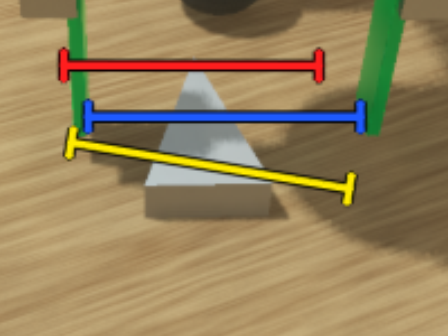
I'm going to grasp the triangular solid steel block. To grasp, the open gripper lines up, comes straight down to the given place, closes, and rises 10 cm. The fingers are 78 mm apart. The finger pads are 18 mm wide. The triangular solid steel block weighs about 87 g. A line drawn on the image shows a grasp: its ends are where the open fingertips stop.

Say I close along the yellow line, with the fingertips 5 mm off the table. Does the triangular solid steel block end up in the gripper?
Yes
